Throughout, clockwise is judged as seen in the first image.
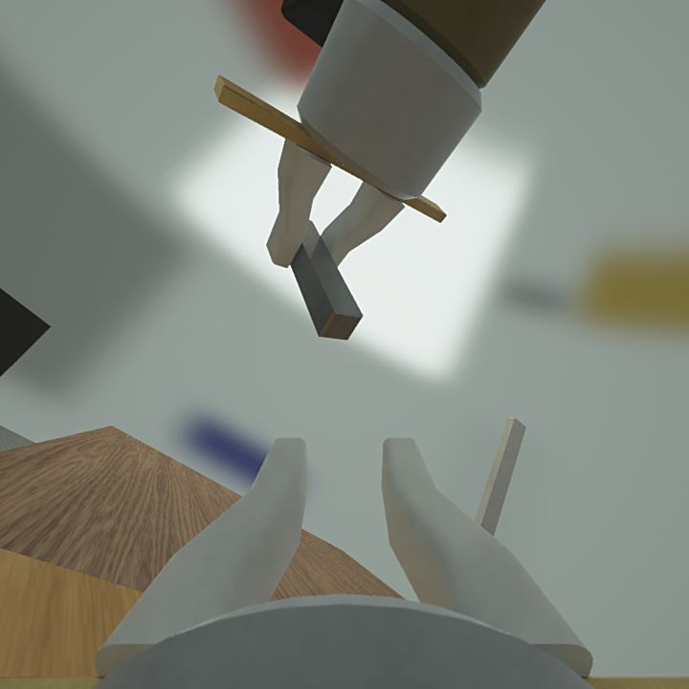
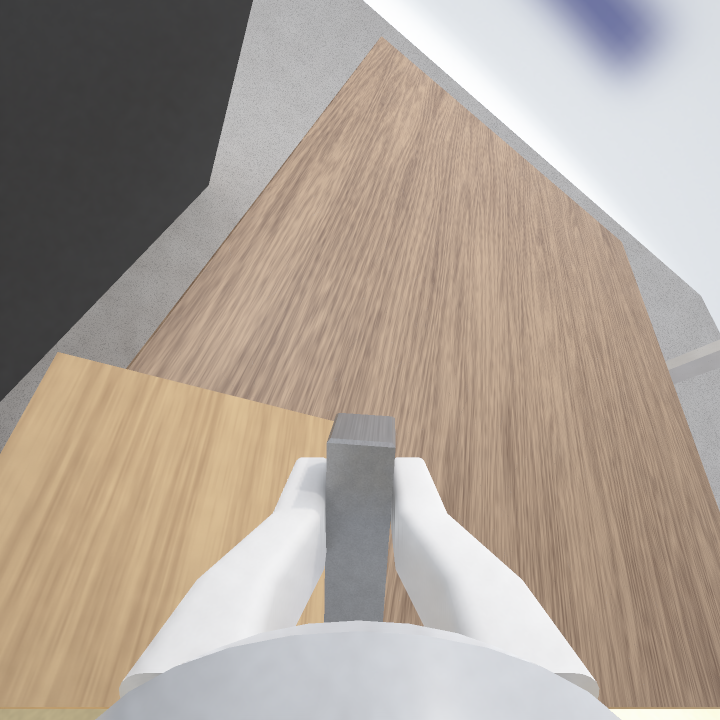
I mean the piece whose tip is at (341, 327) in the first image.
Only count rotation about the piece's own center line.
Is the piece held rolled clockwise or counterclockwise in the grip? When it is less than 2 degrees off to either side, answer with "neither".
Counterclockwise
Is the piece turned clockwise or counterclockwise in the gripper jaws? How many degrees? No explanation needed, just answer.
Counterclockwise, 5 degrees
